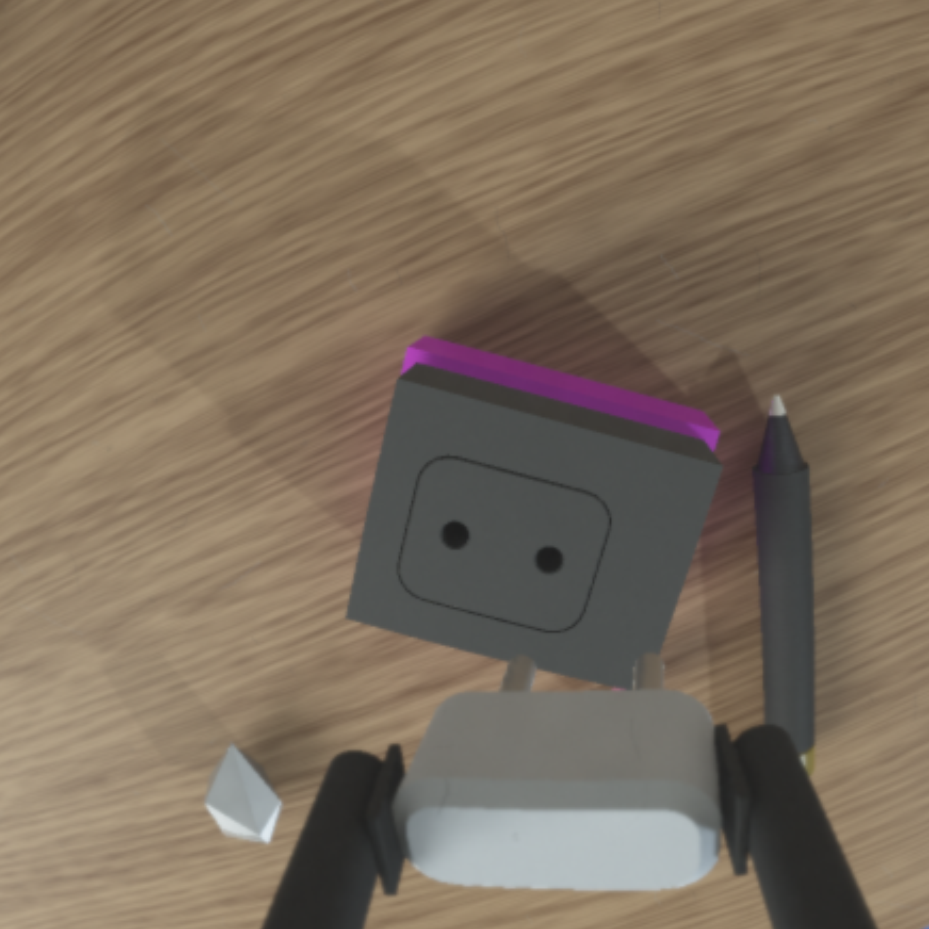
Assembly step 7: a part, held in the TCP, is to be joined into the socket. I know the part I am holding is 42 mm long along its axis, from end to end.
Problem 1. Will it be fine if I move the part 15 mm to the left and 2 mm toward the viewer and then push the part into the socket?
Not yet. Swing the part's tail end 6° to the right, pivoting on its tip. Roll it 20° clockwise, as seen from its tail end. Then make that move, and slide it straight in.

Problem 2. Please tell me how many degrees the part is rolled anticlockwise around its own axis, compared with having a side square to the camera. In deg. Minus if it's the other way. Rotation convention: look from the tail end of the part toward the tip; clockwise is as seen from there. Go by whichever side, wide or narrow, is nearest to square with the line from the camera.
13

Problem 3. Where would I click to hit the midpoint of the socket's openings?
(502,547)

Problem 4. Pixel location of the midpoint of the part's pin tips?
(585,665)

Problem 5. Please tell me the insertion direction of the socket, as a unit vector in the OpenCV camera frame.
[-0.01, -0.22, 0.98]

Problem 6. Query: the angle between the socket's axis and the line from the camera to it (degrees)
21

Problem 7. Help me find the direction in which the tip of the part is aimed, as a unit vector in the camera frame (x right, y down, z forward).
[0.10, -0.24, 0.97]

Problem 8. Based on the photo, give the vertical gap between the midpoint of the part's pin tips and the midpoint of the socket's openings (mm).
43

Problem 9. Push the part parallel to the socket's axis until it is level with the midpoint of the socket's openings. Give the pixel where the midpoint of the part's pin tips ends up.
(579,562)
